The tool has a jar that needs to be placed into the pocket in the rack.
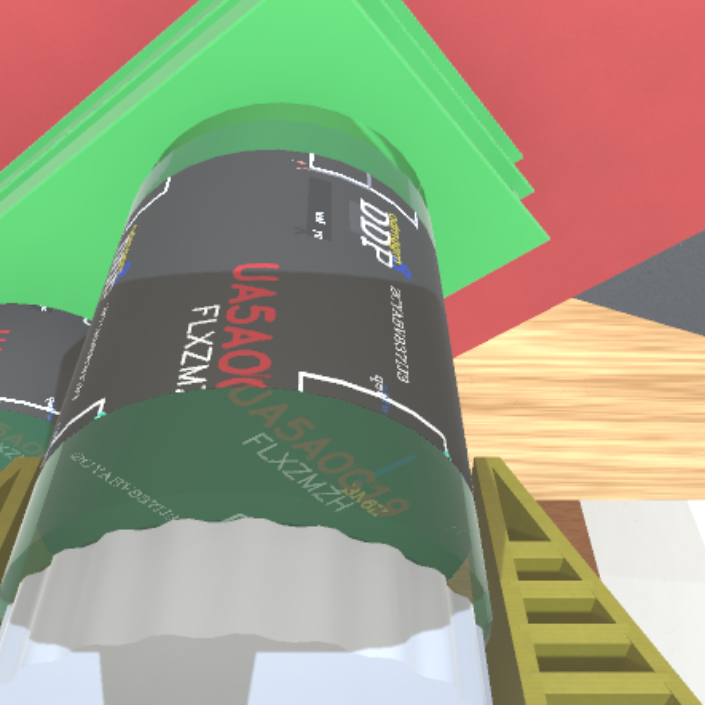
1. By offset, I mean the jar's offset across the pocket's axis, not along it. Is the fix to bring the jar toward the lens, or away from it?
Away from the lens, 5 mm.
